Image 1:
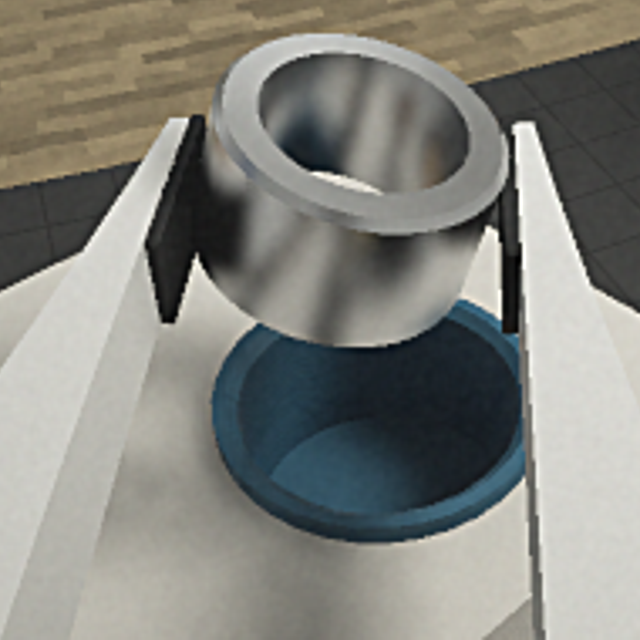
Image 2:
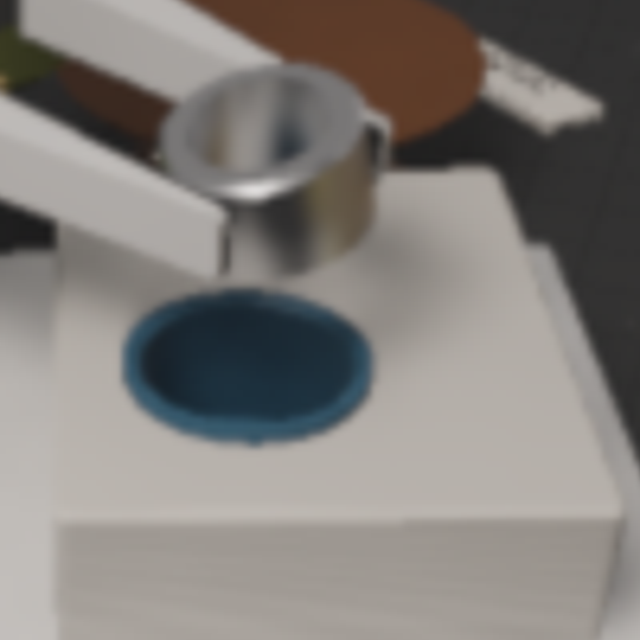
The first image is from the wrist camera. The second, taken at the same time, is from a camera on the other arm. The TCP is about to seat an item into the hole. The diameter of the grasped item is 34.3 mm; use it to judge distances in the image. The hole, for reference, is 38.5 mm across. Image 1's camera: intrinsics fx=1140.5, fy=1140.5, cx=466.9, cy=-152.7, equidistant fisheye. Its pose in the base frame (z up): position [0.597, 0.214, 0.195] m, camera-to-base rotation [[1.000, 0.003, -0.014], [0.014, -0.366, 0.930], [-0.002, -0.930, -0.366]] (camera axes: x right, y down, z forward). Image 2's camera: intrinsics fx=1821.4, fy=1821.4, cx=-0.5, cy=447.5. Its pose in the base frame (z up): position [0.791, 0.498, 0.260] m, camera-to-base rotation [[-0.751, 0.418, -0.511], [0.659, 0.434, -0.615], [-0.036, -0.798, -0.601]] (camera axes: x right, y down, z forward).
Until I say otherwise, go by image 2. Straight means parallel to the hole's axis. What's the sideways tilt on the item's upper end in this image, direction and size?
Left, 12°

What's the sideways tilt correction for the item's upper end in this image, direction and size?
Right, 12°

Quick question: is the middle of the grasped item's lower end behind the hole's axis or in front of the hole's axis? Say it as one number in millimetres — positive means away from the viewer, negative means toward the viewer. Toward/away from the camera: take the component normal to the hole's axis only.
+2.8

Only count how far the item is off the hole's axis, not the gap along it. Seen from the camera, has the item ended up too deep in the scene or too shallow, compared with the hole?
Too deep

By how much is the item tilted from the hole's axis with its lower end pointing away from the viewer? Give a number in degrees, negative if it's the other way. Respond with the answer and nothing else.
+11

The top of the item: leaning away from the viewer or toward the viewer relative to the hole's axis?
Toward
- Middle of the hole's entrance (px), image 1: (377, 394)
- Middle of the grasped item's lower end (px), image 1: (330, 239)
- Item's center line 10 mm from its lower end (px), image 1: (346, 180)
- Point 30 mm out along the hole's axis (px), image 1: (365, 231)
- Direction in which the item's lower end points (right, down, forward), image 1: [-0.27, 0.88, 0.39]
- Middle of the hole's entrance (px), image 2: (247, 355)
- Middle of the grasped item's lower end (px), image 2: (277, 214)
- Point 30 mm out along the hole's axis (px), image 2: (255, 209)
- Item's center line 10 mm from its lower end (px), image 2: (267, 168)
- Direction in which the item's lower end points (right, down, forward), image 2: [0.26, 0.67, 0.69]
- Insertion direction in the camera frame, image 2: [0.04, 0.80, 0.60]
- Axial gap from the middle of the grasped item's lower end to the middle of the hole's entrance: 27.6 mm
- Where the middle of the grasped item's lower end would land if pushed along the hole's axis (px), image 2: (268, 347)
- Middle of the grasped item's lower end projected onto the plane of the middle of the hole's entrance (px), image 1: (344, 387)
